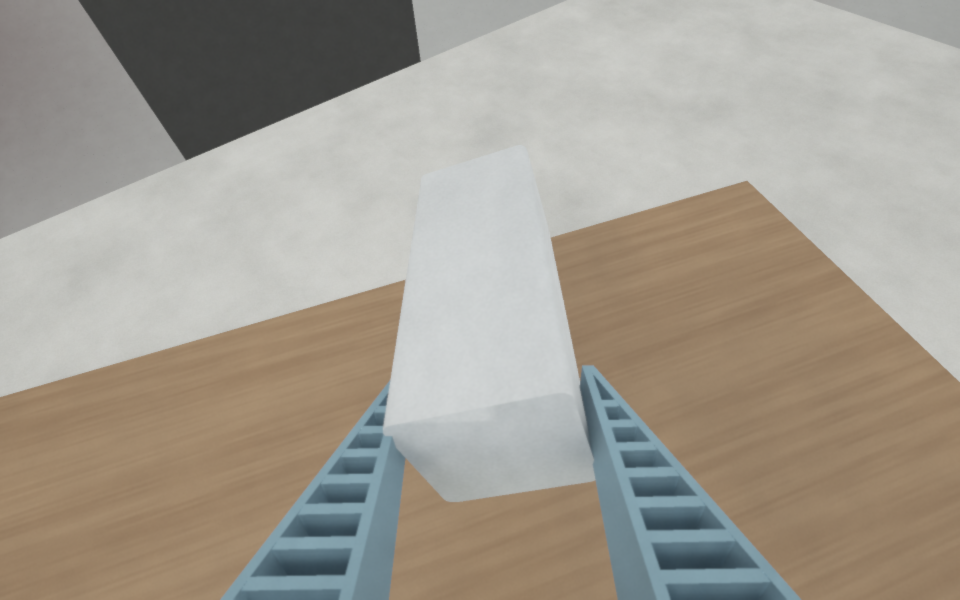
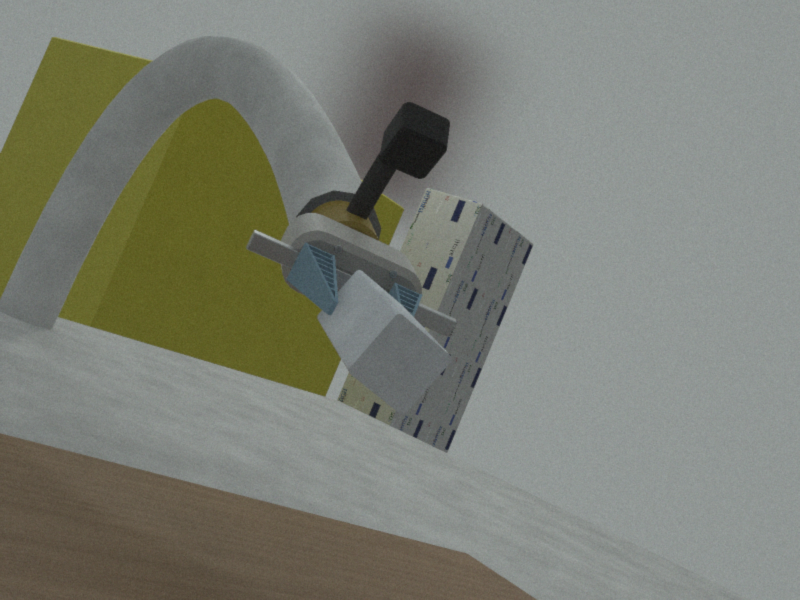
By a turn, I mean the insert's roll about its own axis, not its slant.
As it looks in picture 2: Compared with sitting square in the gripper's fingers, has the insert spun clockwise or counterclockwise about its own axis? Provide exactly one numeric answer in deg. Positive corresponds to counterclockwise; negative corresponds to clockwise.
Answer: -16

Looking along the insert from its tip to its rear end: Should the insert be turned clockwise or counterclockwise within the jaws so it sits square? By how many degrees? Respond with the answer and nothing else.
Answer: 16° counterclockwise
